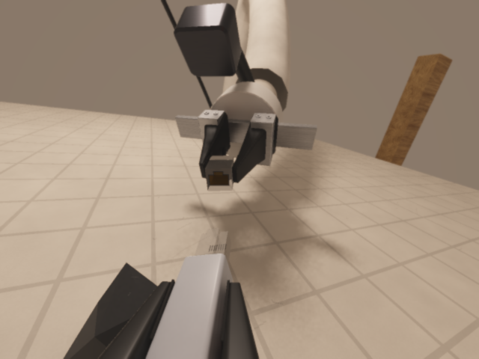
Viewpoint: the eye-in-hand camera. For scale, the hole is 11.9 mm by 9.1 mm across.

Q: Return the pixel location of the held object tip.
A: (216, 238)

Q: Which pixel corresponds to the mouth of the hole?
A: (218, 180)

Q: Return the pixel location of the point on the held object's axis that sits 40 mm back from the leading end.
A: (188, 354)

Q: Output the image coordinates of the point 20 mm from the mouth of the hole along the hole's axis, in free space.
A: (213, 196)

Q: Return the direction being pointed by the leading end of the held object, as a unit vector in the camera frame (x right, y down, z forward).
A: [0.07, -0.45, 0.89]

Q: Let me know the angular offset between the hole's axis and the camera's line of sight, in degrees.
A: 28°

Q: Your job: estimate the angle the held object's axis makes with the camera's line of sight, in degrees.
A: 45°

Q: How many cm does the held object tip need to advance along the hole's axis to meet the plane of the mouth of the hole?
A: 4.6 cm

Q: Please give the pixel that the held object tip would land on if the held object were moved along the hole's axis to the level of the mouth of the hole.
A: (227, 186)

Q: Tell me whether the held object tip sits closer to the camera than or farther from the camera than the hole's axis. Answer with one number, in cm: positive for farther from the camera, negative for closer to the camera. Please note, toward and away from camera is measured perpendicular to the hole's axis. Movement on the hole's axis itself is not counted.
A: 0.3

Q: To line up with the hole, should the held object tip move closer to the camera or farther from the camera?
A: closer

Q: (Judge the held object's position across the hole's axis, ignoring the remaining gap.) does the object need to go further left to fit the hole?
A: yes

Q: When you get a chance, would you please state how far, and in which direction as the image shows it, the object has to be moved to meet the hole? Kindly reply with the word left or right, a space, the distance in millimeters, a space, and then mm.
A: left 6 mm

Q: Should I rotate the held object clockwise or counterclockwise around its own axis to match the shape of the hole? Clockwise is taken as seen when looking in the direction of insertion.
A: clockwise

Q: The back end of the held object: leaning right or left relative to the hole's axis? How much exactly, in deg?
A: left, 1°

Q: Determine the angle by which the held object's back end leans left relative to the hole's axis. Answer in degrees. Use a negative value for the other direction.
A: 1

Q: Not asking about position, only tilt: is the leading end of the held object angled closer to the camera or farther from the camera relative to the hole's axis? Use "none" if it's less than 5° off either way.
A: none
